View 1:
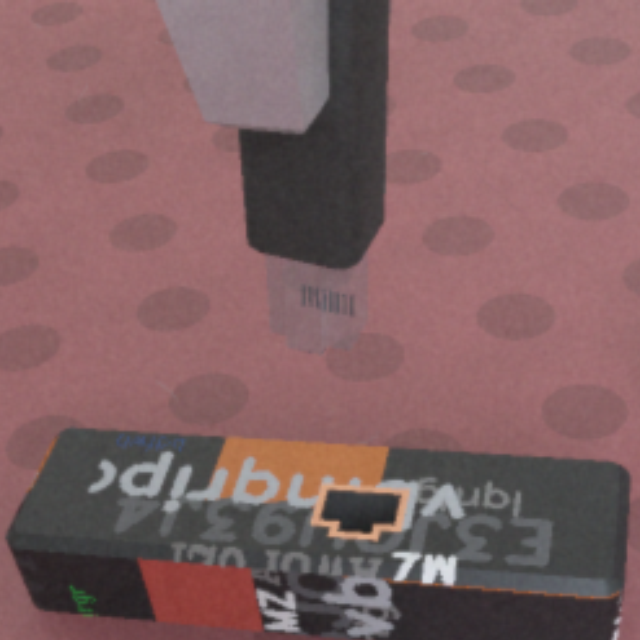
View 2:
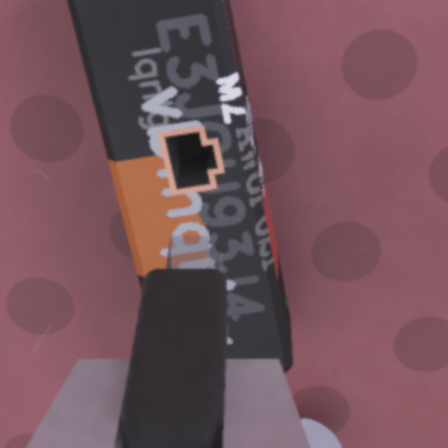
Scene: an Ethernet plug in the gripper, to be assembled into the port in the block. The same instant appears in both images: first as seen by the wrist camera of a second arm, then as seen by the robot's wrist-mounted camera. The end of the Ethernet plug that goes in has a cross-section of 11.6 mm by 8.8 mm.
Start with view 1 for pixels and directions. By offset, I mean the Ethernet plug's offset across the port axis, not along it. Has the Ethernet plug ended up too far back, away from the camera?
No
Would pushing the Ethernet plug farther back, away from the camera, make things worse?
No
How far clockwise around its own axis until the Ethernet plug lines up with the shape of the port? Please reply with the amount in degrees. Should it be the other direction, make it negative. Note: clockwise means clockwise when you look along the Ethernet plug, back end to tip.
-10
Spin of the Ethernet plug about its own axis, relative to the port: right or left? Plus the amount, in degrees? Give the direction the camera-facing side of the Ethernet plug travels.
10° left
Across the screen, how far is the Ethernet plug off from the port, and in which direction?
3 mm to the left
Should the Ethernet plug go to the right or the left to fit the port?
It should go to the right.
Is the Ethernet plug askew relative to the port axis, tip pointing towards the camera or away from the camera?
away
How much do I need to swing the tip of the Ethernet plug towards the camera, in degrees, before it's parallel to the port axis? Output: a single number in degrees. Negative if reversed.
3
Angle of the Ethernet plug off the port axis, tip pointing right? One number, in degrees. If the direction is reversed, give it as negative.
-4
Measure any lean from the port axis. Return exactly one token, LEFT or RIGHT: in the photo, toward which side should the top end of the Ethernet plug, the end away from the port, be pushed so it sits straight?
LEFT
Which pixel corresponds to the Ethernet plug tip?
[319, 328]
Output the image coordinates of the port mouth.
[360, 507]
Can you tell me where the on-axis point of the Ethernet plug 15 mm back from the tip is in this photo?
[316, 233]
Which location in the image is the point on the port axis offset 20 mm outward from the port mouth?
[350, 410]
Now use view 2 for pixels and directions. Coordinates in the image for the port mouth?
[187, 160]
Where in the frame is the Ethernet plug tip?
[190, 265]
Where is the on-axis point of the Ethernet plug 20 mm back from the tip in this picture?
[184, 324]
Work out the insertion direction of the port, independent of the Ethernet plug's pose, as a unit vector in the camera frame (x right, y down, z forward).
[0.00, -0.42, 0.91]
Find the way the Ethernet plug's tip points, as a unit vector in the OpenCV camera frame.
[-0.01, -0.34, 0.94]
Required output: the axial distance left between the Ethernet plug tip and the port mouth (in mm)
36
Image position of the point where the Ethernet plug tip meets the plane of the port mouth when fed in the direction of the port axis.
[199, 171]
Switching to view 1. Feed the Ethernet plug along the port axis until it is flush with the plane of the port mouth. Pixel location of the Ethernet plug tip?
[341, 514]
